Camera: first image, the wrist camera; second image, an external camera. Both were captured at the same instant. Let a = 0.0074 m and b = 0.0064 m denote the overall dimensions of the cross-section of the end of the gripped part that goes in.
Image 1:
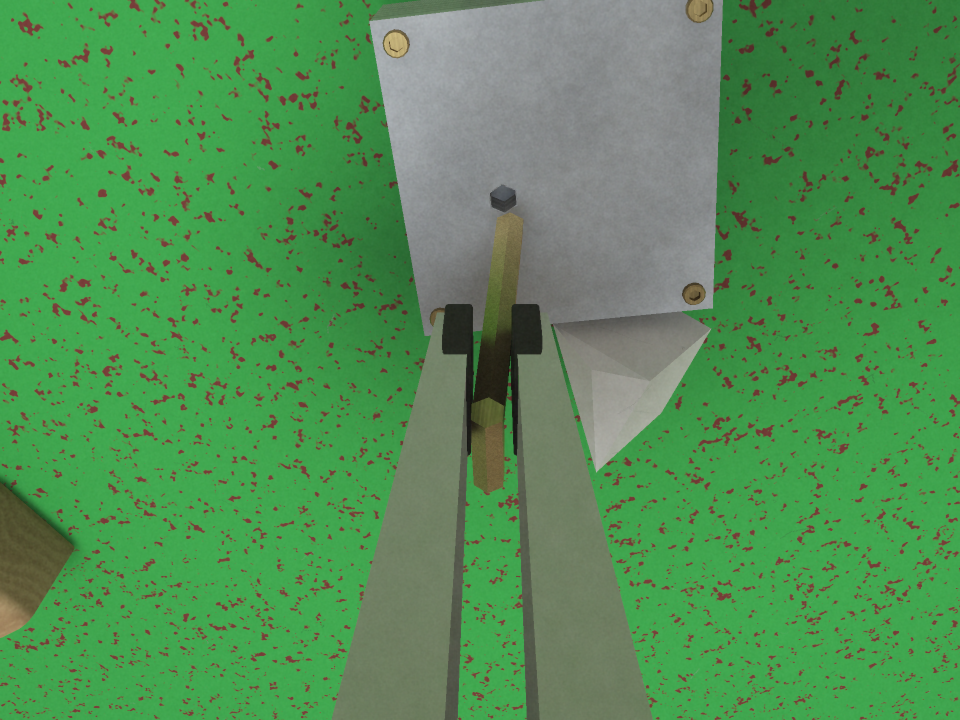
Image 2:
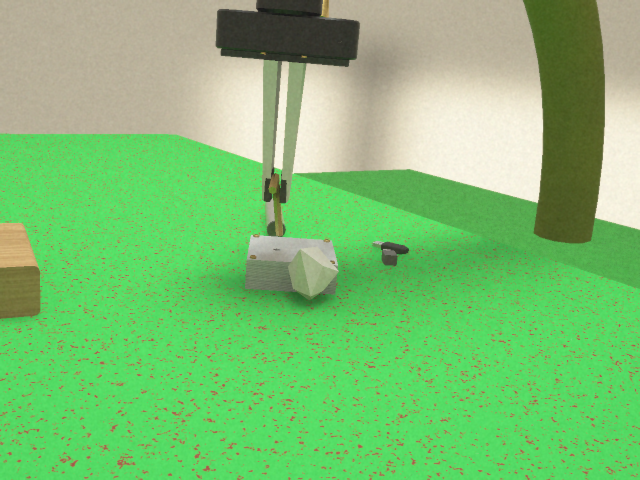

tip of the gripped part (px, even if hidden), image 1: [510, 222]
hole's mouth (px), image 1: [503, 199]
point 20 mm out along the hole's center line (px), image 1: [504, 228]
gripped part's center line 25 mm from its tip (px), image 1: [501, 296]
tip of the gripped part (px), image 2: [279, 234]
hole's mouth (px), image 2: [276, 249]
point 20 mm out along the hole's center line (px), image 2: [278, 228]
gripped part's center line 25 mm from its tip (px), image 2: [277, 211]
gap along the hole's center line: 15 mm
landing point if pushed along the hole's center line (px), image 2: [278, 249]
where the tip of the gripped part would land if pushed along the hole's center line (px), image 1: [509, 201]
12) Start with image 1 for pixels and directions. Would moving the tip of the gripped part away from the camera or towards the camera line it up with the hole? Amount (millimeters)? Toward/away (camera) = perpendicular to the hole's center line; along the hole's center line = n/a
1 mm towards
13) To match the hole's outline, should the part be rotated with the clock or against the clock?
against
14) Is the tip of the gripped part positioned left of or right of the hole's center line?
right
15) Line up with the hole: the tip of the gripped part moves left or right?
left
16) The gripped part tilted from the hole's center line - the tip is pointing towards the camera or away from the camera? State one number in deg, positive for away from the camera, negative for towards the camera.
-19
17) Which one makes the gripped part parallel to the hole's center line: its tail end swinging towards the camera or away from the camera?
towards
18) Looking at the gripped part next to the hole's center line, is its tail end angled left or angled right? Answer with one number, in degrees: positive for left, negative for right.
6
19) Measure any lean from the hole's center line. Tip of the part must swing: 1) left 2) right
1
